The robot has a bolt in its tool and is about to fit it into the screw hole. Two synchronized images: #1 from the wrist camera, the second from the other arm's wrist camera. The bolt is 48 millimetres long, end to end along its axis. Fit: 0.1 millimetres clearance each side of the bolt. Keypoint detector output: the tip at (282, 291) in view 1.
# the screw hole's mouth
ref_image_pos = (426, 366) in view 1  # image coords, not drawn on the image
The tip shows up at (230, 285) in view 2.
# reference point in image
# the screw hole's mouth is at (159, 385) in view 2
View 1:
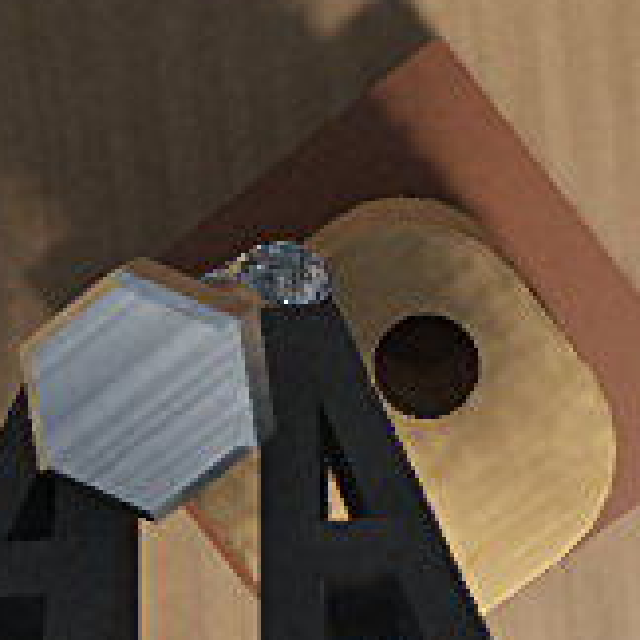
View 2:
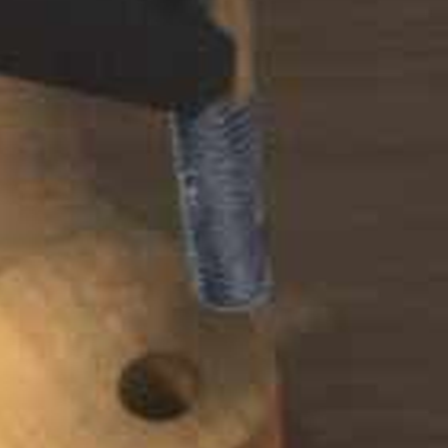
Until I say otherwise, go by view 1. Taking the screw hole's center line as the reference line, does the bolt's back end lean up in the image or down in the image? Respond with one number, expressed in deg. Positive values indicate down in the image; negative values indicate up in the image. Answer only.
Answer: +1.1
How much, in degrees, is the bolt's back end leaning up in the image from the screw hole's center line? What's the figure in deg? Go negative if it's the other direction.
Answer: -1.1
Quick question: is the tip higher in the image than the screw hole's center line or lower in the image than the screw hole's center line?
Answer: Higher
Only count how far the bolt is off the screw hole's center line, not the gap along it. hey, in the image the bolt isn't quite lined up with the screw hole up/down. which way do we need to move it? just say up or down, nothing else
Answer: down
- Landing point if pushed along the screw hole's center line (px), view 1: (284, 288)
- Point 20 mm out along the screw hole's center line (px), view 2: (136, 251)
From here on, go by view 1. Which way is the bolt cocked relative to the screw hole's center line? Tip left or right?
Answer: Right
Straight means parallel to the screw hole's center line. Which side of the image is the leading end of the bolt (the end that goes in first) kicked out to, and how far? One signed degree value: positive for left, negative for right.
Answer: -6.8°
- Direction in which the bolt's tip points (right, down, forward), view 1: [0.21, -0.18, 0.96]
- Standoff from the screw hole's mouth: 1.8 mm
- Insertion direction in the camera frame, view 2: [0.00, 0.47, 0.88]
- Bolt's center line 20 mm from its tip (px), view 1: (232, 328)
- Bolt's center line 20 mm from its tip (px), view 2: (215, 122)
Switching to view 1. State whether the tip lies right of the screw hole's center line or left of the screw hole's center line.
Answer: Left
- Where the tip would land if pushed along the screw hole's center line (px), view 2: (231, 297)
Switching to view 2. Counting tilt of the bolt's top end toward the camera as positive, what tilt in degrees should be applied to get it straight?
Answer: 6.9°
